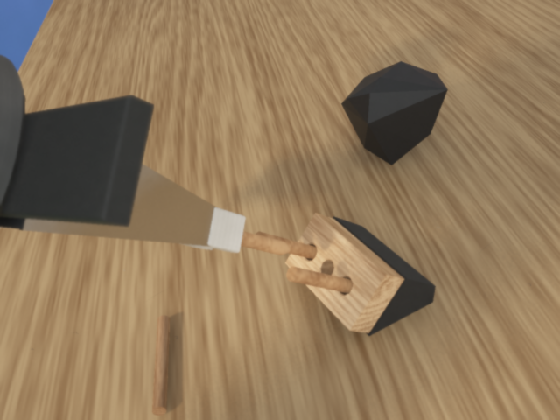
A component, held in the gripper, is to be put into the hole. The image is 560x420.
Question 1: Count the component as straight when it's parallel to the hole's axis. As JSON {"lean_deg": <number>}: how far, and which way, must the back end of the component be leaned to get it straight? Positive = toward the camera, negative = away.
{"lean_deg": 7}

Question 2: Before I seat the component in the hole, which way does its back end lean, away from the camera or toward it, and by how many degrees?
Away from the camera, by 7 degrees.

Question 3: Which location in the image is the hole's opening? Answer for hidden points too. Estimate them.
(326, 268)

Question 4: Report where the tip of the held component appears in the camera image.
(288, 249)

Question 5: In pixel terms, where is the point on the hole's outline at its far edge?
(320, 266)

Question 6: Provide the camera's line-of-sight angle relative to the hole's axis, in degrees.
41 deg

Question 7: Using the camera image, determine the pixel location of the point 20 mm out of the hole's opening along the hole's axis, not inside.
(293, 260)

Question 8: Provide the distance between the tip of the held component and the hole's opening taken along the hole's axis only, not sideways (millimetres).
24.3 mm

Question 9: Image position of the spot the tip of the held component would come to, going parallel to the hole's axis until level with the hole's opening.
(328, 260)

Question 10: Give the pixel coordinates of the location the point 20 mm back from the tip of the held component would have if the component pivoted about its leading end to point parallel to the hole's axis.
(250, 240)
